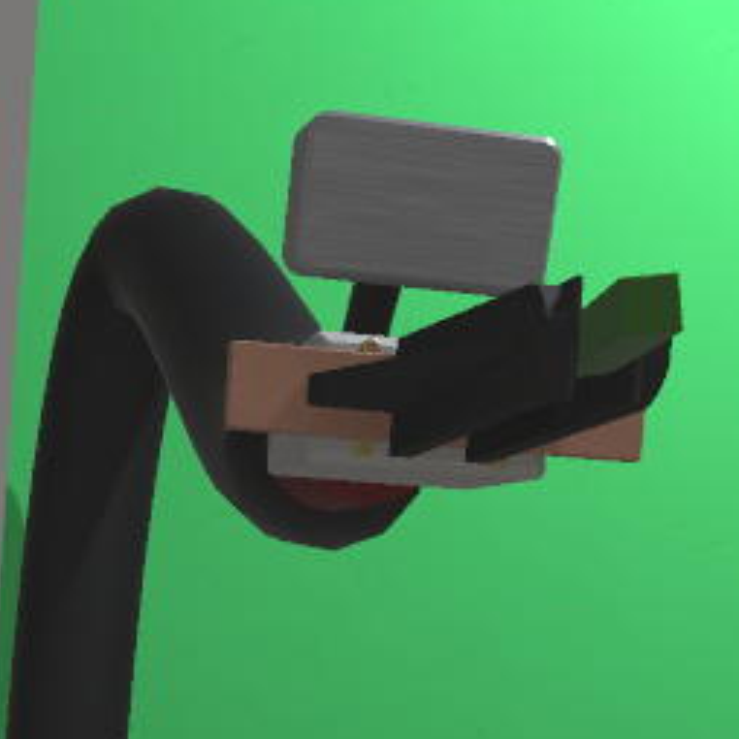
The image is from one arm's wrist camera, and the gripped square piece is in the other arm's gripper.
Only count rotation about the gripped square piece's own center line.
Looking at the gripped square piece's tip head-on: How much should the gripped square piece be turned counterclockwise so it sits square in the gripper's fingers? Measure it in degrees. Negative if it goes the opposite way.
-9
